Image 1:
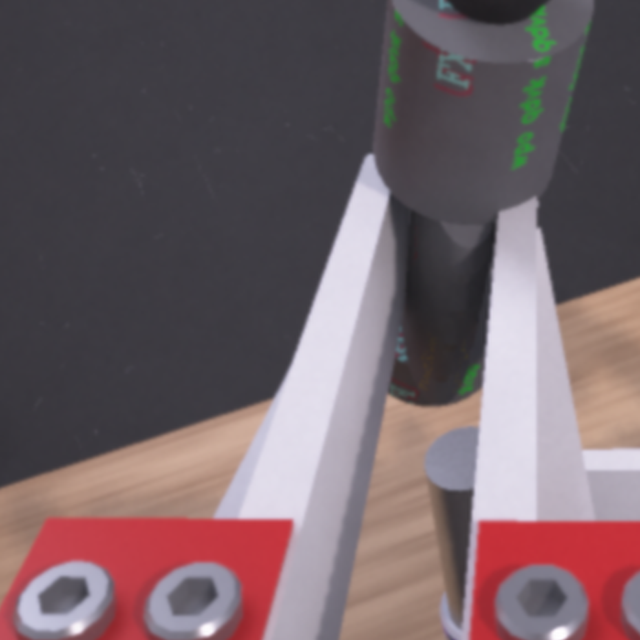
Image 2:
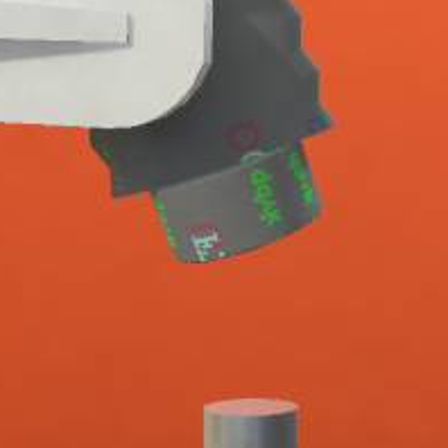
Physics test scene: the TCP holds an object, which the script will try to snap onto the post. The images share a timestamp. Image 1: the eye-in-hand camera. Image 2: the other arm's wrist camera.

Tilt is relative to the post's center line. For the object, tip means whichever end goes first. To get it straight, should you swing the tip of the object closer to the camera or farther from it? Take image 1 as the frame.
closer
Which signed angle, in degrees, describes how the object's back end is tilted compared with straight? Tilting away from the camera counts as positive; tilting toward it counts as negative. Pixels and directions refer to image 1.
-19°
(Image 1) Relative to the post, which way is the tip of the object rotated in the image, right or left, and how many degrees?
Left, 10 degrees
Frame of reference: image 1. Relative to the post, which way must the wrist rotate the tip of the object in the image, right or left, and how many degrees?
Right, 10 degrees
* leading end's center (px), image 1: (430, 341)
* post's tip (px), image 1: (464, 457)
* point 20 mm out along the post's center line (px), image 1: (448, 343)
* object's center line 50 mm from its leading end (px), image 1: (477, 78)
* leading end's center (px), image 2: (249, 232)
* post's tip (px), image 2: (250, 407)
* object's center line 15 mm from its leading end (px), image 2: (205, 112)
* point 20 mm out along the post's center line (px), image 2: (248, 240)
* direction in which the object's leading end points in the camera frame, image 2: [0.31, 0.90, 0.32]
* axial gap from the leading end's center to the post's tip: 20.8 mm
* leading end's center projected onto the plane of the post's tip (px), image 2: (251, 403)
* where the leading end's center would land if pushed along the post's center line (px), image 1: (449, 460)
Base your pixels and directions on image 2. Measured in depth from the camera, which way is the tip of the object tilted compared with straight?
Away from the camera
